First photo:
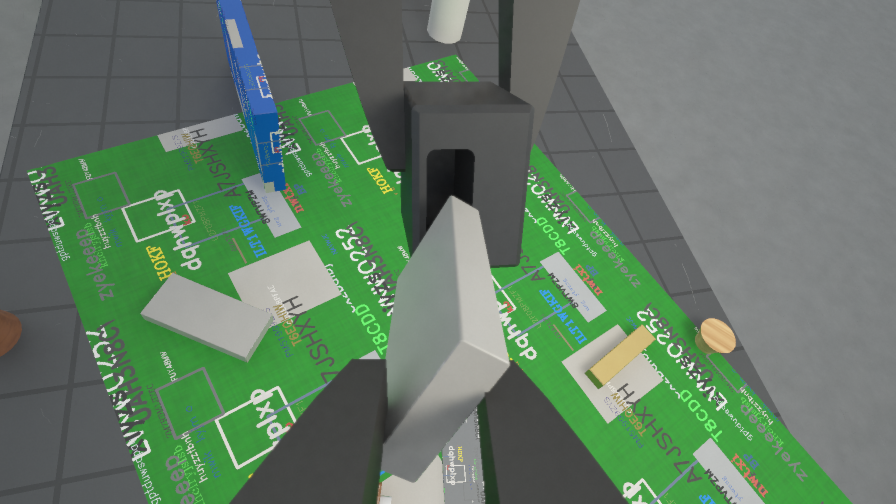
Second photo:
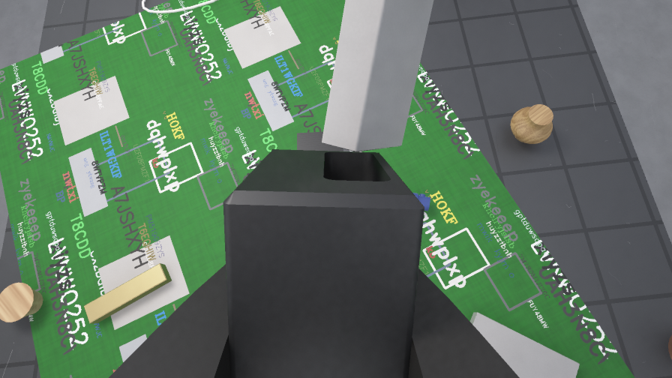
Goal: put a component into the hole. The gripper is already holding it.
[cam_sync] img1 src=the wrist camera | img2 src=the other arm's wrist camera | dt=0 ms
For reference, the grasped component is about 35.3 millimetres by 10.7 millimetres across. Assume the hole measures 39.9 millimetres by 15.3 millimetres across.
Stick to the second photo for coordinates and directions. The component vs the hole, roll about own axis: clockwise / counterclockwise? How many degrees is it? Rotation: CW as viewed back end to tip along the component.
30° clockwise
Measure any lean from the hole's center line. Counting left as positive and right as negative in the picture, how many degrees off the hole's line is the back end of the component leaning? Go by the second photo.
-8°
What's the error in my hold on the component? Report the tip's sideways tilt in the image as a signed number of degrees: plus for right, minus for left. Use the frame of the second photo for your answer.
-8°
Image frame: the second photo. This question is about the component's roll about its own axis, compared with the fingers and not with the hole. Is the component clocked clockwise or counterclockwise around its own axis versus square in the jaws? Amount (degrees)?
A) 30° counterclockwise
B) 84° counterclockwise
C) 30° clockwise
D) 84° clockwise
C
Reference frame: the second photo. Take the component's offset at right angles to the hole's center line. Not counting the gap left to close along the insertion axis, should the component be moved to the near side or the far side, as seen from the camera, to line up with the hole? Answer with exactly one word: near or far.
near
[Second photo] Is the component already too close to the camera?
No
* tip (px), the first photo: (436, 246)
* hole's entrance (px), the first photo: (449, 209)
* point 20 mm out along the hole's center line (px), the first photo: (460, 233)
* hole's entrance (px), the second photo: (352, 163)
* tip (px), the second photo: (365, 144)
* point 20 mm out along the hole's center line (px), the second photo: (355, 87)
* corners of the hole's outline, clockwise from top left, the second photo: (324, 151), (372, 153), (392, 181), (323, 179)
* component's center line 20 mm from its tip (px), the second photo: (379, 75)
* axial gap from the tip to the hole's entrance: 3.8 mm
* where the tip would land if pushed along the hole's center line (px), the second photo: (365, 157)
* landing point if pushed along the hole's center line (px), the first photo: (435, 241)
